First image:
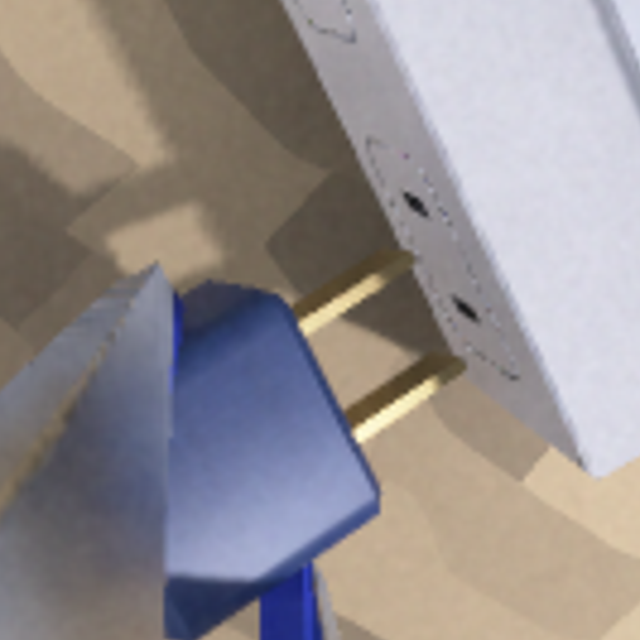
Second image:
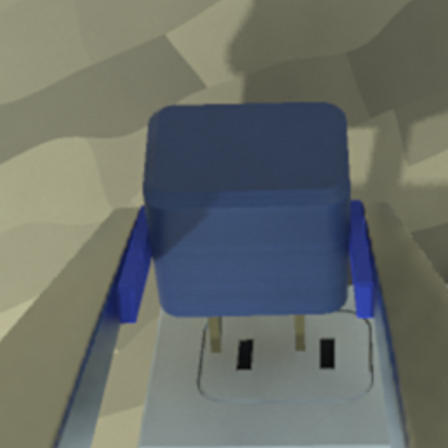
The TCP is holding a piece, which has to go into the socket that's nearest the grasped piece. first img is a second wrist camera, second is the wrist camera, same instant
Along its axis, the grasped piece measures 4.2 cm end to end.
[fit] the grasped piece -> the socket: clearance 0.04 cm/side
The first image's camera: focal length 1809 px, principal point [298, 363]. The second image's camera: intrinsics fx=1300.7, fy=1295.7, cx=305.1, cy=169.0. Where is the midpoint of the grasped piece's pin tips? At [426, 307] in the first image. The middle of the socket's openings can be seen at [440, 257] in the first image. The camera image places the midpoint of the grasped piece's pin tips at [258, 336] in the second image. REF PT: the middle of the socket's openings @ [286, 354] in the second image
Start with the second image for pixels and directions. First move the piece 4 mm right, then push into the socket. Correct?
No. Tilt the piece's back end 13° farther from the camera, pivoting on its tip. Then make that move, and guide it straight in.
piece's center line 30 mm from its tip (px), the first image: [192, 461]
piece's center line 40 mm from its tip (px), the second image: [247, 156]
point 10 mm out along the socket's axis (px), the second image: [283, 304]
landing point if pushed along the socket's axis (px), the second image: [259, 353]
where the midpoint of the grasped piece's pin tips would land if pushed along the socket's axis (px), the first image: [455, 290]
